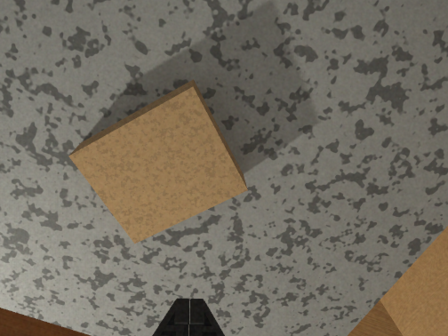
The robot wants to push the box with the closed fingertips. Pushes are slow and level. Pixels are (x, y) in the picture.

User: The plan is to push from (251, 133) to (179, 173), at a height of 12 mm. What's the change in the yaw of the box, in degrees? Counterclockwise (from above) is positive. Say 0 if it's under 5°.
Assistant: -16
